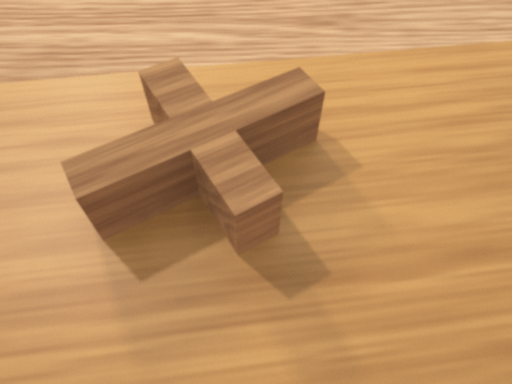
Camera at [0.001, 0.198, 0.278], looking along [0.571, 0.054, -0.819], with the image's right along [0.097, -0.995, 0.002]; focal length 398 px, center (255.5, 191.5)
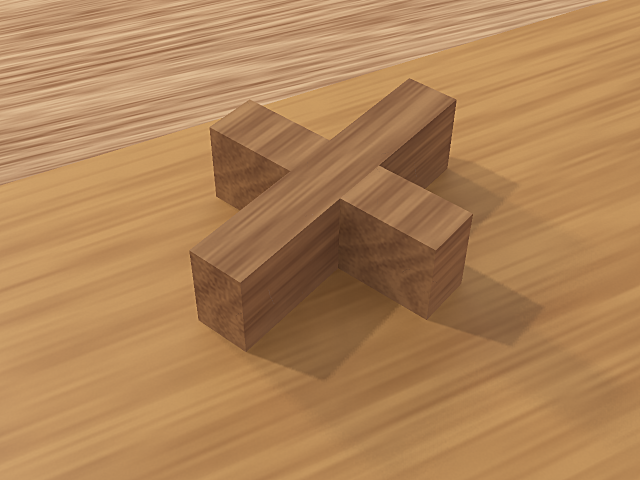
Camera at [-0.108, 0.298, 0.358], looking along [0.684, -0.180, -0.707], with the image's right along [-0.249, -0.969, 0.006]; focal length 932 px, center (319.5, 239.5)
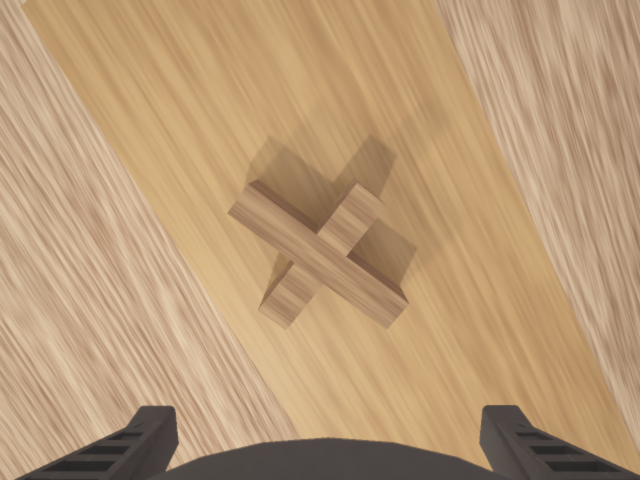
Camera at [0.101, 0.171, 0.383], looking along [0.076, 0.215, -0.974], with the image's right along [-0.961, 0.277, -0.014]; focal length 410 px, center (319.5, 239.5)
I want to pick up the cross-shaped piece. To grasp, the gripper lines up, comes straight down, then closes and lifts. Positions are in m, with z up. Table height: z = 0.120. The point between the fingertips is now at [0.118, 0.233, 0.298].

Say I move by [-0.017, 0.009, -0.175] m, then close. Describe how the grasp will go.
A finger hits the cross-shaped piece on the way in.

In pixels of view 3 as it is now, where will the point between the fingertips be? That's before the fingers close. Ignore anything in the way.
[355, 252]

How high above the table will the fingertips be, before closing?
0.003 m
